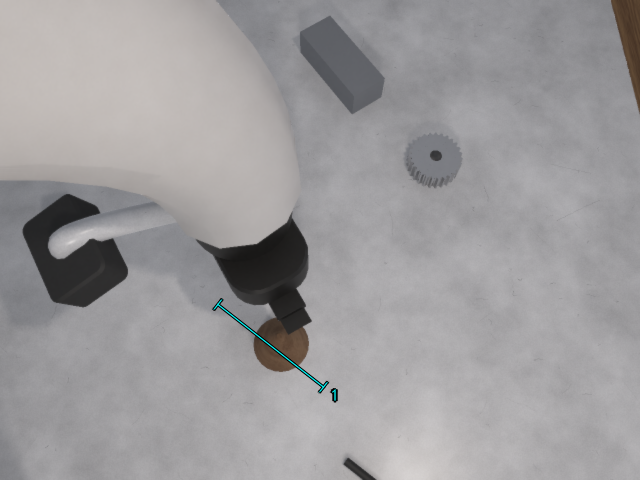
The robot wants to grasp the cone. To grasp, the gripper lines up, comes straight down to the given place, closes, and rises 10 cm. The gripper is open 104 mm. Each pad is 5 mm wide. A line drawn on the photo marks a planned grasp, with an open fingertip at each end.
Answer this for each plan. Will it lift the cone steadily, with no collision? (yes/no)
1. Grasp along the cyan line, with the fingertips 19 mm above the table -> no
